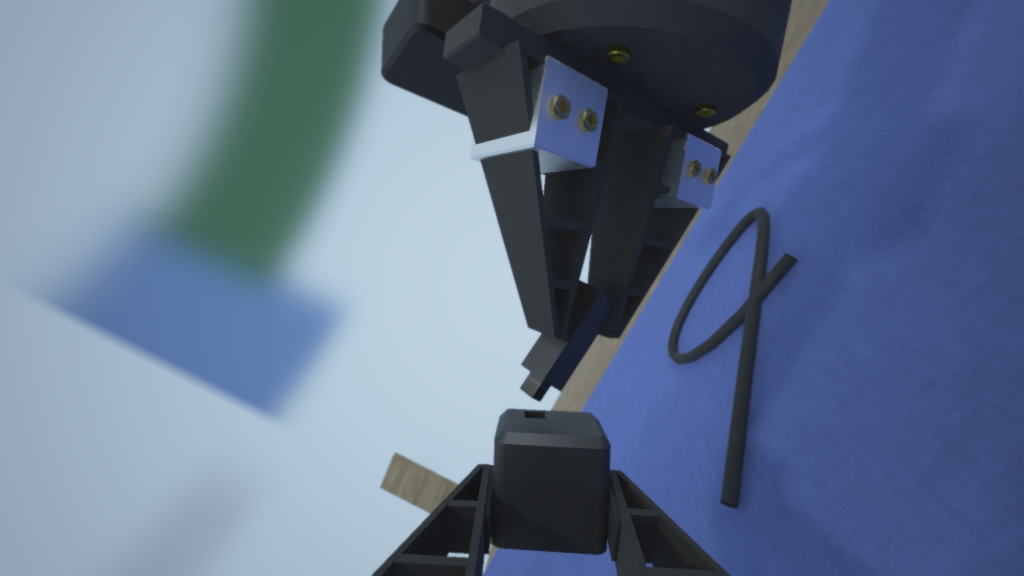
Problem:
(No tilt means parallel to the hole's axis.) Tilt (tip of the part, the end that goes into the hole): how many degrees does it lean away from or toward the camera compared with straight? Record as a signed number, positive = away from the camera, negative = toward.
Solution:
-10°
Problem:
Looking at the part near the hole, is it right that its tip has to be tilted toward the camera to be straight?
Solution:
No
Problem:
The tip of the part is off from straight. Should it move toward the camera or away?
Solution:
away
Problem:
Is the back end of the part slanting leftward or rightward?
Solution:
It slants rightward.
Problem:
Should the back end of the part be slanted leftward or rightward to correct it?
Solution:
It should be slanted leftward.
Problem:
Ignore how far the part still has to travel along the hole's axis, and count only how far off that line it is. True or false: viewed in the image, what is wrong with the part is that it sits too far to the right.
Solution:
False
